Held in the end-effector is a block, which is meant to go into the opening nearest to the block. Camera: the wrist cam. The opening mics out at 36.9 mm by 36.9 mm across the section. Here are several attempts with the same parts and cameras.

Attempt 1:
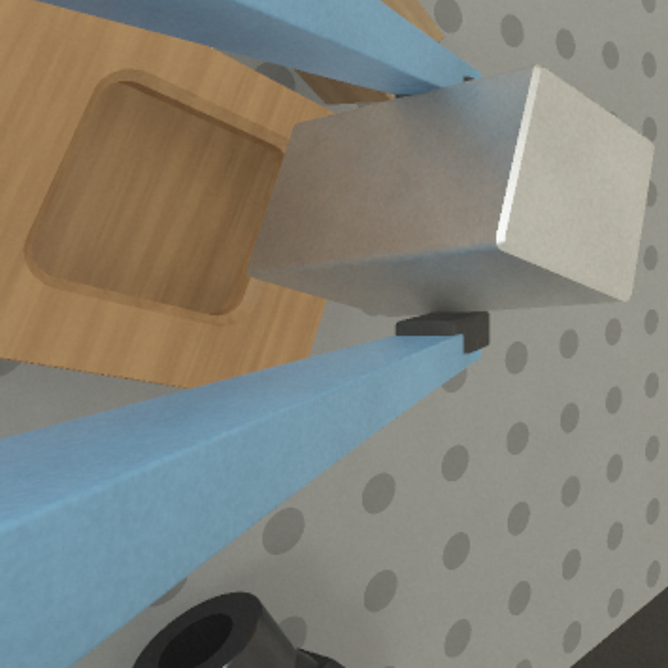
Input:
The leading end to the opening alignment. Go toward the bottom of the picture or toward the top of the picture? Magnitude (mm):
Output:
3 mm up
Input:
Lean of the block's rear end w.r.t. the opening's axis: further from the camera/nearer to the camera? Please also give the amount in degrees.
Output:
5° nearer
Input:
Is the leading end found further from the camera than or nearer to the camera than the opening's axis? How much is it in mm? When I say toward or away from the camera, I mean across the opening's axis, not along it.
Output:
12 mm further
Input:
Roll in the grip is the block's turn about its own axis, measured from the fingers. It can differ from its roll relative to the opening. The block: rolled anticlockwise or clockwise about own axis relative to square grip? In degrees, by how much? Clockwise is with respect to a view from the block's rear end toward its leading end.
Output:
21° clockwise
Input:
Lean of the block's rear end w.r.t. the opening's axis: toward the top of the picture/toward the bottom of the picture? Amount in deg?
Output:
6° up
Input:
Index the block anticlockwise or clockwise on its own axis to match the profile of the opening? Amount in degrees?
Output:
1° anticlockwise
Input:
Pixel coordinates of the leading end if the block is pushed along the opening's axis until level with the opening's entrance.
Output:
[247, 222]

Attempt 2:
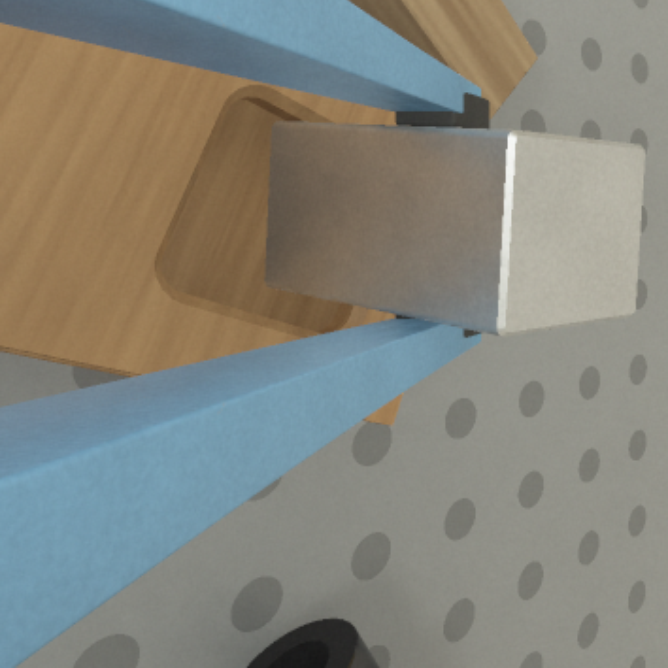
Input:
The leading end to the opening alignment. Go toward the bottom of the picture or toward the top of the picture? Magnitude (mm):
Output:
3 mm down
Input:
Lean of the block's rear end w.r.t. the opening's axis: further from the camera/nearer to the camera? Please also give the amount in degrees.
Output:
5° nearer
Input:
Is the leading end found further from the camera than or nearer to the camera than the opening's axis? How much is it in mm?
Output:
5 mm further
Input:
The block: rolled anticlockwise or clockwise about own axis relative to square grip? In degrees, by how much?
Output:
0°
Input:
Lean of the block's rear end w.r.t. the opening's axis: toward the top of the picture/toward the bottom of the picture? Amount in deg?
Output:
4° down
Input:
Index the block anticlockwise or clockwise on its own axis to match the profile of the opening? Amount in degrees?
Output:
22° clockwise
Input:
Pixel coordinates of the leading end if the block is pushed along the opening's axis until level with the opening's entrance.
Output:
[323, 205]
